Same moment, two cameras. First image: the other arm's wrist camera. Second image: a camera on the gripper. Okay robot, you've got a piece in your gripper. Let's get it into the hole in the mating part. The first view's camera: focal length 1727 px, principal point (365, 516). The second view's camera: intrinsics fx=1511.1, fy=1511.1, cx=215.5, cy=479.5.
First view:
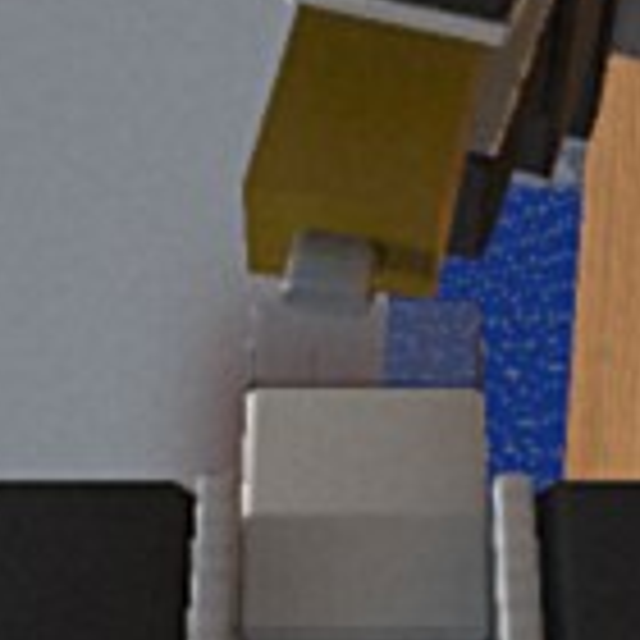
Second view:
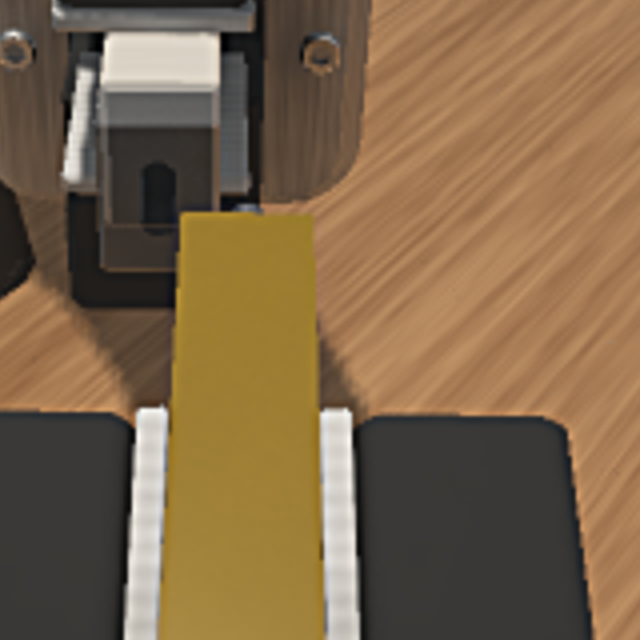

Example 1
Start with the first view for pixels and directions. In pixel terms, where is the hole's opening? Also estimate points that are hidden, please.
(365, 349)
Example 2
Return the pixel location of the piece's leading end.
(325, 303)
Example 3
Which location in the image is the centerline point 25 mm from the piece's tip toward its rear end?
(388, 59)
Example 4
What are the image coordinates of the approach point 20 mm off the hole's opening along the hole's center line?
(365, 128)
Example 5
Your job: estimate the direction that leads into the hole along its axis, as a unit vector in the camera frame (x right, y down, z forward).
[0.00, 0.83, -0.56]
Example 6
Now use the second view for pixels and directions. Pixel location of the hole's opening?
(158, 200)
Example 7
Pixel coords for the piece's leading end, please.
(247, 235)
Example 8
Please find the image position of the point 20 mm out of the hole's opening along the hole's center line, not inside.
(151, 342)
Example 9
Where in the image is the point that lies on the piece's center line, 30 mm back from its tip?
(242, 556)
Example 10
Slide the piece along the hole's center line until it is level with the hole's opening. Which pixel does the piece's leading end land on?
(245, 169)
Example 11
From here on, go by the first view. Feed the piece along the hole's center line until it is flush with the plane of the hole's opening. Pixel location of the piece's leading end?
(323, 416)
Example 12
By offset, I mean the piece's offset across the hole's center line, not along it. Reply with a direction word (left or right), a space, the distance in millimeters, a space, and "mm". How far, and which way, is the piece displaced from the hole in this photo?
left 2.7 mm
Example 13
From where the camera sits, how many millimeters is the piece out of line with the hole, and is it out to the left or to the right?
2.7 mm, to the left
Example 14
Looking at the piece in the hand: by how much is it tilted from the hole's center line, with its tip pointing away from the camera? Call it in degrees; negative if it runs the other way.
1
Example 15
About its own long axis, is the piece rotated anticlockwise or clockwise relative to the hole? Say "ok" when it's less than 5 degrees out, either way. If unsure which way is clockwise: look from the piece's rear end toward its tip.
ok
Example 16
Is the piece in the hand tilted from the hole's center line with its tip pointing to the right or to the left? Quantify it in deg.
Left, 11 degrees
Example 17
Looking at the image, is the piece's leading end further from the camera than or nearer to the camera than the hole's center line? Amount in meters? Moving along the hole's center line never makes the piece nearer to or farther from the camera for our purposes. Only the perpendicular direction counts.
Further, 0.0071 m
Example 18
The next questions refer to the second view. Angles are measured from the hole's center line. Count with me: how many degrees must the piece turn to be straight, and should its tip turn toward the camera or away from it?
11 degrees, away from the camera.
